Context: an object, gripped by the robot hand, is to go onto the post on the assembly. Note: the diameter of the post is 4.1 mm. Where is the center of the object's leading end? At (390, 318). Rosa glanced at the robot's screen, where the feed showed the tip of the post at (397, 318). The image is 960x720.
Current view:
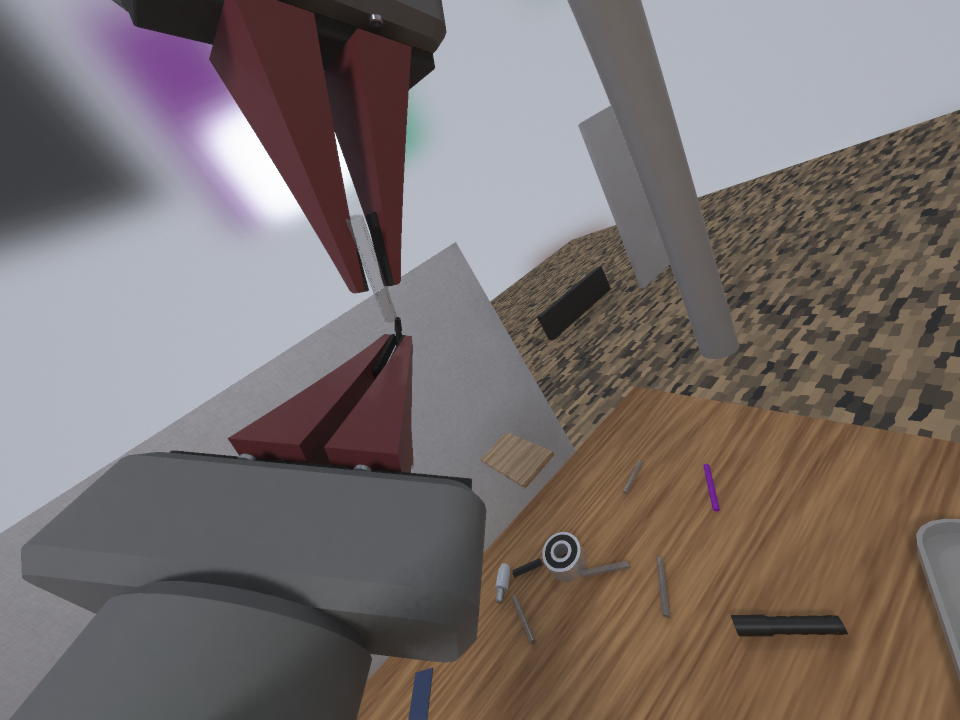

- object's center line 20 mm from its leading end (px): (377, 283)
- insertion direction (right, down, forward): [-0.06, 0.86, 0.51]
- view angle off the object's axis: 55°
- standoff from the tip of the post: 3.1 mm
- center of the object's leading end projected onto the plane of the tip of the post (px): (391, 324)
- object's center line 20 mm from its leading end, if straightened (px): (387, 278)
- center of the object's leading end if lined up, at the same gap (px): (397, 312)

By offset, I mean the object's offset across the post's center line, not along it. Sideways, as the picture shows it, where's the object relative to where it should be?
Too far left

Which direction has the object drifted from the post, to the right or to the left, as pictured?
It has drifted to the left.

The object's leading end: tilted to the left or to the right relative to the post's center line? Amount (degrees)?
12° right

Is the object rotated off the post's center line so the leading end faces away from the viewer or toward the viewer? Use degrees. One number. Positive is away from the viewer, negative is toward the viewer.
+12

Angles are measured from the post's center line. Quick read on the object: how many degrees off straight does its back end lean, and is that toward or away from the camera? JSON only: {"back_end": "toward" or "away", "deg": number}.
{"back_end": "toward", "deg": 12}

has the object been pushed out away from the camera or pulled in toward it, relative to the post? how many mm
pulled in toward the camera, 6.8 mm

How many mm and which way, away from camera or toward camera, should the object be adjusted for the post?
6.8 mm away from the camera.
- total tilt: 17°
